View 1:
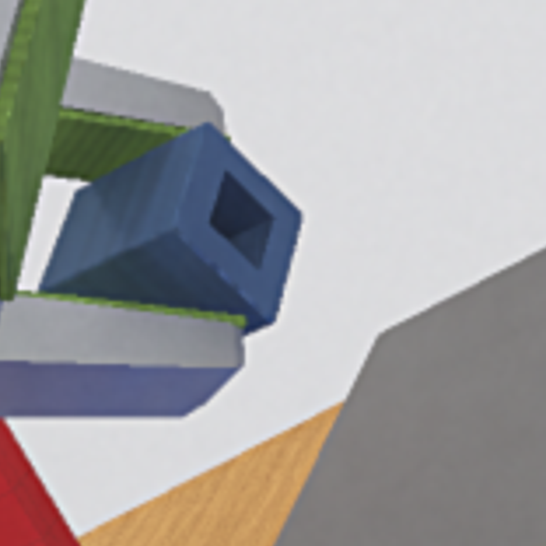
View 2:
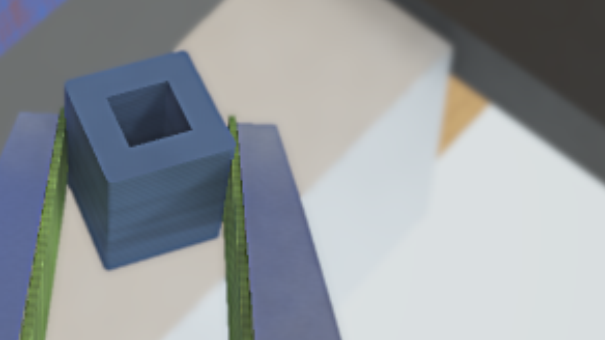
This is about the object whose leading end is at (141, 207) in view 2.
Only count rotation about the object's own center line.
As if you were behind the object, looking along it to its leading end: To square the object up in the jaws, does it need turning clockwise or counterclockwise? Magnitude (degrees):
clockwise, 23.3°

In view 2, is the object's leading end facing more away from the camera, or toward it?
away
